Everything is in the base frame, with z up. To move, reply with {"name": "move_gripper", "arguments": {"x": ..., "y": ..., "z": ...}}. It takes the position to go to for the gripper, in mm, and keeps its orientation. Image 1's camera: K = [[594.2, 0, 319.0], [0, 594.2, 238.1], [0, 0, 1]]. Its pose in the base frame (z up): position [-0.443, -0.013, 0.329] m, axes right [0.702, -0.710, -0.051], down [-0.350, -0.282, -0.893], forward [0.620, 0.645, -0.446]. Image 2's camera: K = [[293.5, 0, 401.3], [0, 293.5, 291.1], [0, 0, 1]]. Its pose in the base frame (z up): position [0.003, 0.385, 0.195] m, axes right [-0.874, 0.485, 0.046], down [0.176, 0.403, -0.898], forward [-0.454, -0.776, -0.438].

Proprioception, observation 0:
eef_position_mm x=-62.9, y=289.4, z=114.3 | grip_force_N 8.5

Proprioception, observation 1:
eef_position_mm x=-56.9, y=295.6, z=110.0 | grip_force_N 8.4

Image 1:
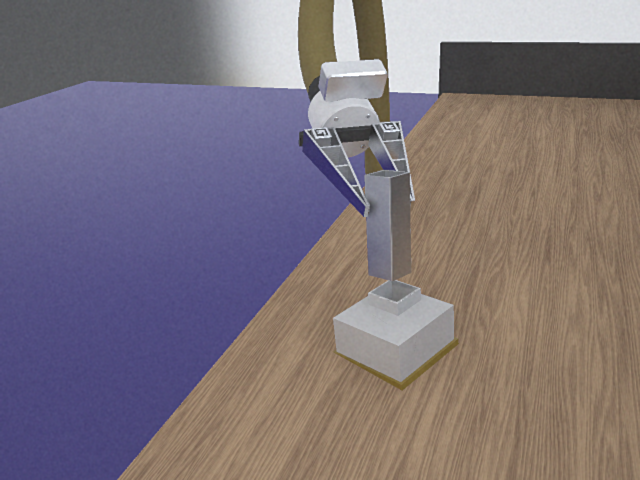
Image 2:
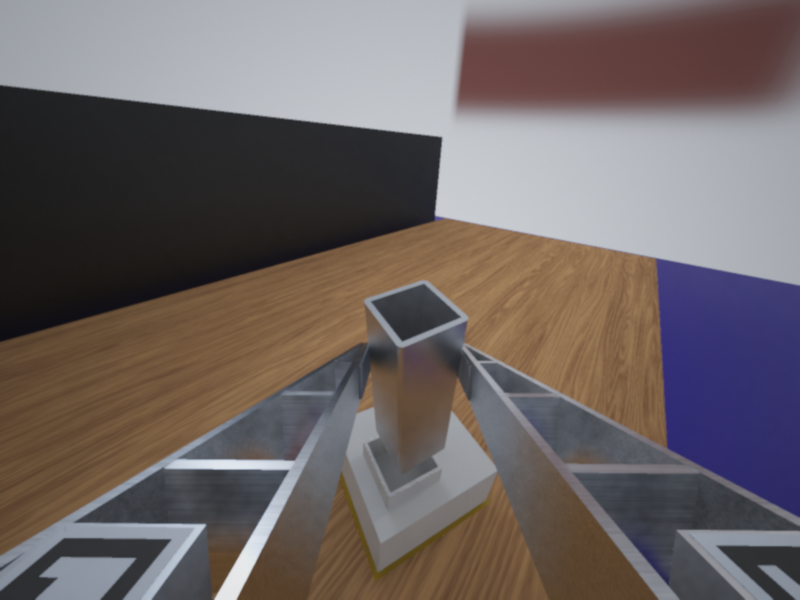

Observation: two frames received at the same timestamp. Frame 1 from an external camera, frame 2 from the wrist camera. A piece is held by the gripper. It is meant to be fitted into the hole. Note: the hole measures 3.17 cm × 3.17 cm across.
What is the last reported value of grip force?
8.4 N

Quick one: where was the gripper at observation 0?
x=-62.9, y=289.4, z=114.3

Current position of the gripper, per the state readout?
x=-56.9, y=295.6, z=110.0
